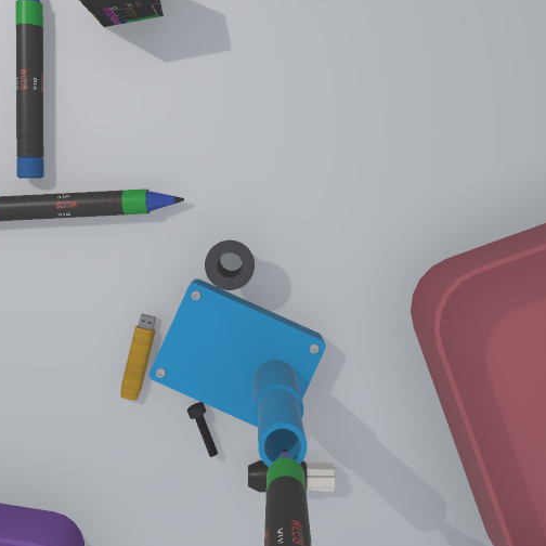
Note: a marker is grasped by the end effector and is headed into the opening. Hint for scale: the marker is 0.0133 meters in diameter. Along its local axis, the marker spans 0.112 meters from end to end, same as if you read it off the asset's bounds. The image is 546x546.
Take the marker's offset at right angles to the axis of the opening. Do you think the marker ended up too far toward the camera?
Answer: No

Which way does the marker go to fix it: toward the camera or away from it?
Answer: Toward the camera, 1.0 mm.

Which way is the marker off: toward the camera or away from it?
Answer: Away from the camera, 1.0 mm.

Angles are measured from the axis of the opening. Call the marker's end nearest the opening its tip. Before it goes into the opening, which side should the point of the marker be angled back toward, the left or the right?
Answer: It should be angled back toward the left.

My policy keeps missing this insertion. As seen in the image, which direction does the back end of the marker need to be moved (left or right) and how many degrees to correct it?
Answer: Right, 2 degrees
